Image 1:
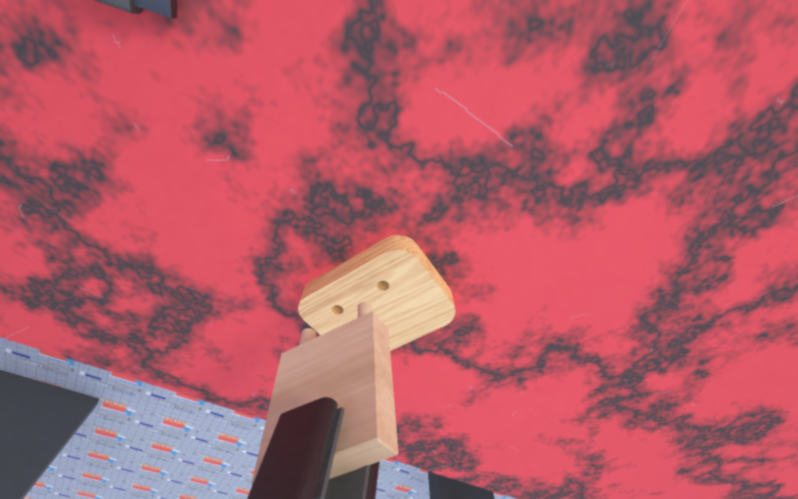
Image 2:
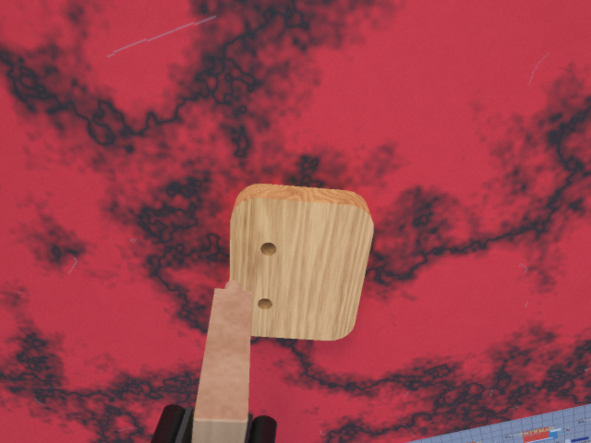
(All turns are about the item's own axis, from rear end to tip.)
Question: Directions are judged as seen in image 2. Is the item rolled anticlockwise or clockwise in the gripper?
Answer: clockwise

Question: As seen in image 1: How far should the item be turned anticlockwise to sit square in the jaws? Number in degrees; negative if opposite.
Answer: +4.0
